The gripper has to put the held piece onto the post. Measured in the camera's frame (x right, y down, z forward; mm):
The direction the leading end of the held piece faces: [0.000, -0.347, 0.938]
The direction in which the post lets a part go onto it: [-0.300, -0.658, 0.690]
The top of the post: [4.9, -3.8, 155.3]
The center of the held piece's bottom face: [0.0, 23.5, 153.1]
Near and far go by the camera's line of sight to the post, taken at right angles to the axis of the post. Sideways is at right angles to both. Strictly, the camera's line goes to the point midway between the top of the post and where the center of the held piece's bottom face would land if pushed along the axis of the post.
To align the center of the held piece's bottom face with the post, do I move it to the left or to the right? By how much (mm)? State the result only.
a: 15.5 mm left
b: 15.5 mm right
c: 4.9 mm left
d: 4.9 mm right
b

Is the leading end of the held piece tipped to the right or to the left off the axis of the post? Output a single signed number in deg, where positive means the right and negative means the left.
9

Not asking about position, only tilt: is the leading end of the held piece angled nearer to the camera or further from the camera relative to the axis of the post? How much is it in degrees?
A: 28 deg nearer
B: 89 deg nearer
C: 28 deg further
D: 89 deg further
C

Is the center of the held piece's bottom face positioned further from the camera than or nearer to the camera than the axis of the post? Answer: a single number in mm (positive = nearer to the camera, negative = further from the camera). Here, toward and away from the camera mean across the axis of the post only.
-14.4
